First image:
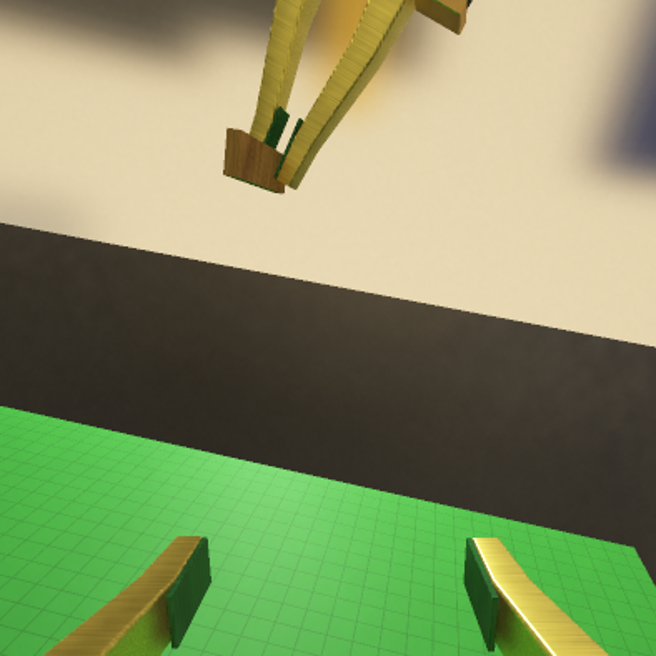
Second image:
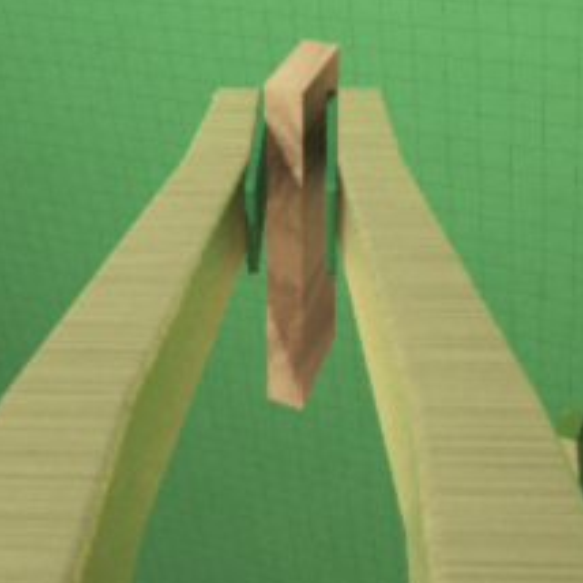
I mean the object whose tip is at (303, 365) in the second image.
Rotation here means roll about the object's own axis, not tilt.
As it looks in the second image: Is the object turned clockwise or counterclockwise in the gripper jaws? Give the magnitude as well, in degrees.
19° clockwise
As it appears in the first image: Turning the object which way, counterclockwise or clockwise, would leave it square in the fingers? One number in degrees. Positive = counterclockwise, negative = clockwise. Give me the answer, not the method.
-19
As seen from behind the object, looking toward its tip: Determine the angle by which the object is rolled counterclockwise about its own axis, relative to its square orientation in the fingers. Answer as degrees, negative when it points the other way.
-19
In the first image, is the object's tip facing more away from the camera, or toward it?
toward
